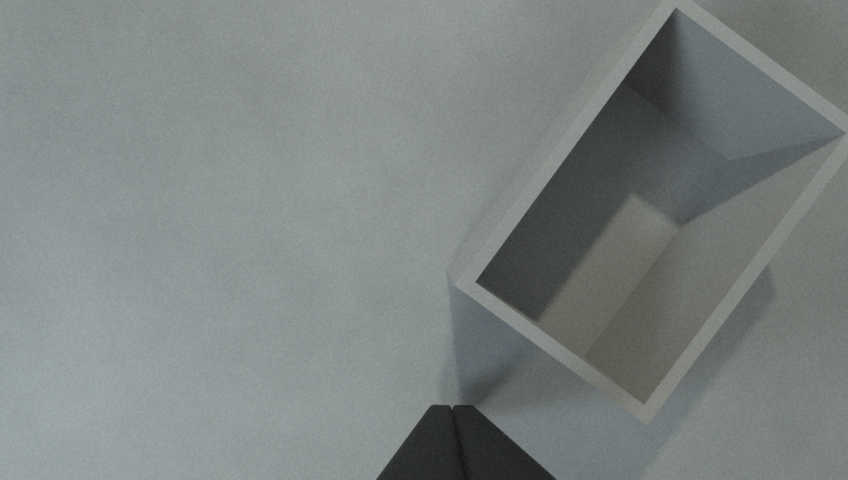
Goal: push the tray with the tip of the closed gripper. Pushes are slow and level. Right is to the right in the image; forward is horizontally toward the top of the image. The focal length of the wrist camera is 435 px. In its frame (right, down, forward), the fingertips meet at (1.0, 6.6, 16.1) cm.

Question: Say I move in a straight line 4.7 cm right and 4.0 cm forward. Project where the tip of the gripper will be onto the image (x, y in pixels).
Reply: (579, 309)

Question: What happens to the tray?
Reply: It slides, and turns counterclockwise by about 20° (seen from above).
